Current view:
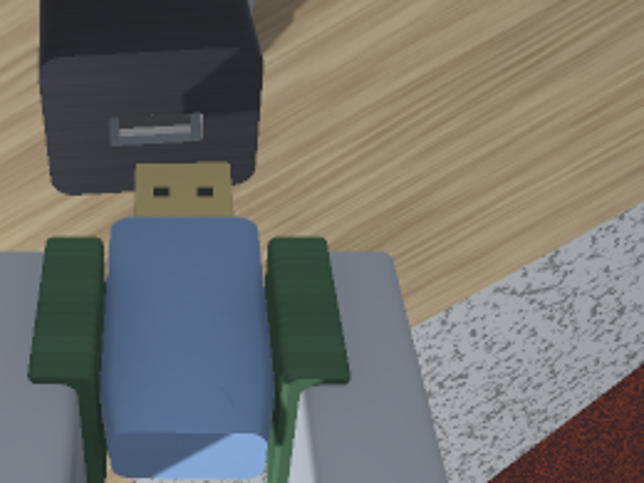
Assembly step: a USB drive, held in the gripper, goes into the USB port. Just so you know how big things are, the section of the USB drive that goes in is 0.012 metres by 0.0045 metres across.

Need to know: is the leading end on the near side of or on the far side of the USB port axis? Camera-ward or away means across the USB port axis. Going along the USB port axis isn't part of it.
far side
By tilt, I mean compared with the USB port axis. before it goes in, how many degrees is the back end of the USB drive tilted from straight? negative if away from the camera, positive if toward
+4°
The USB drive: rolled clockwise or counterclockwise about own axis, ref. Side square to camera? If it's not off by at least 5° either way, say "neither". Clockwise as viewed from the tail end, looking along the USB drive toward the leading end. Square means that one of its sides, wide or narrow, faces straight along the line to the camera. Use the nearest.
neither
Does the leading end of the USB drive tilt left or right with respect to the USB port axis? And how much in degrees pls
right, 5°
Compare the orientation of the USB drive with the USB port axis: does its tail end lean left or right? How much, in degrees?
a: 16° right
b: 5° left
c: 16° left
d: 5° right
b
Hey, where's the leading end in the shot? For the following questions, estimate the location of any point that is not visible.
(182, 174)
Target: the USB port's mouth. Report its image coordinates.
(155, 129)
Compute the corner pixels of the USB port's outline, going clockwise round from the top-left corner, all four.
(107, 118), (203, 112), (202, 140), (109, 146)
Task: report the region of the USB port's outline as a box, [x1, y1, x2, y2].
[107, 112, 203, 146]
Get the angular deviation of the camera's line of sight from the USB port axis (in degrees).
43°
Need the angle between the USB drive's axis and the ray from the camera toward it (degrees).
42°
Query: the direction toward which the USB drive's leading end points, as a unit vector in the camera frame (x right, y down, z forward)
[0.03, -0.62, 0.78]
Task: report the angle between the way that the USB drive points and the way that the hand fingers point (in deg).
0°
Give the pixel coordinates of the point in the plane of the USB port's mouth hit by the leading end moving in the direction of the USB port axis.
(177, 139)
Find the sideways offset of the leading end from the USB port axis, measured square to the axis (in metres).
0.004 m
